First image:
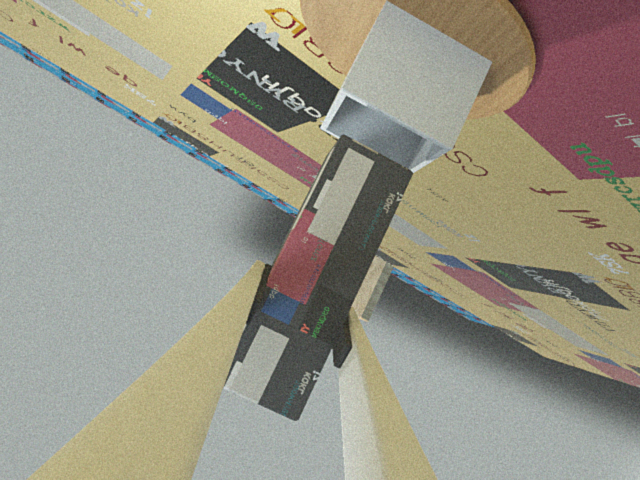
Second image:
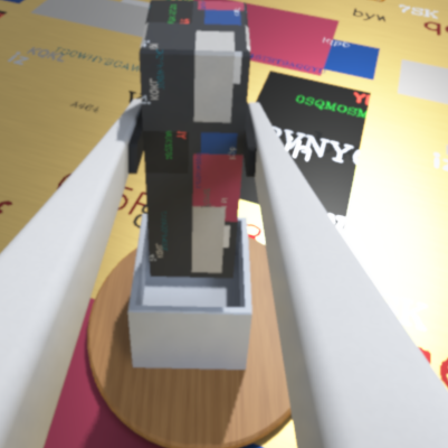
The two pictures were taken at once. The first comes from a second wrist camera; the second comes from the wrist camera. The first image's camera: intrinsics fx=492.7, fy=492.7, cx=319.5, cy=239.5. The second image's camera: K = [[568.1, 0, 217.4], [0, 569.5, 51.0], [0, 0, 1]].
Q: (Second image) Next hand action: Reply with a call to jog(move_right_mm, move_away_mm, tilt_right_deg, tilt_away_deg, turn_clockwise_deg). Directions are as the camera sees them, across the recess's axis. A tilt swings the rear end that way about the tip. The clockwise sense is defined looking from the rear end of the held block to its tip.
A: jog(-0.1, 1.5, 0, 0, 0)
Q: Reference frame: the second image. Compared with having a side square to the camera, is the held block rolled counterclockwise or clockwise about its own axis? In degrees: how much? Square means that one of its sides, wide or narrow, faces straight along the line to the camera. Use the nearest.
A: clockwise, 1.4 deg
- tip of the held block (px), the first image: (368,161)
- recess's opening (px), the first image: (379,138)
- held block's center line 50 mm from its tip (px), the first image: (295,312)
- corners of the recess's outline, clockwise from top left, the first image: (346,95), (443,148), (405,172), (325,129)
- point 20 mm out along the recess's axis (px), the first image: (351,195)
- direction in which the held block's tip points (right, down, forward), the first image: [0.43, -0.89, 0.15]
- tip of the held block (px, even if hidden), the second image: (193,244)
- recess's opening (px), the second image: (192,259)
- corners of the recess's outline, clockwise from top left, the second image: (147,217), (241,220), (245,307), (135,305)
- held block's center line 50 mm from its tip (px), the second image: (195,112)
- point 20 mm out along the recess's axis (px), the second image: (193,214)
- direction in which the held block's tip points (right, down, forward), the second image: [-0.03, 0.84, 0.55]
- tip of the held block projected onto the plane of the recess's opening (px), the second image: (193,263)
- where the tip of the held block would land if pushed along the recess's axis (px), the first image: (380,136)
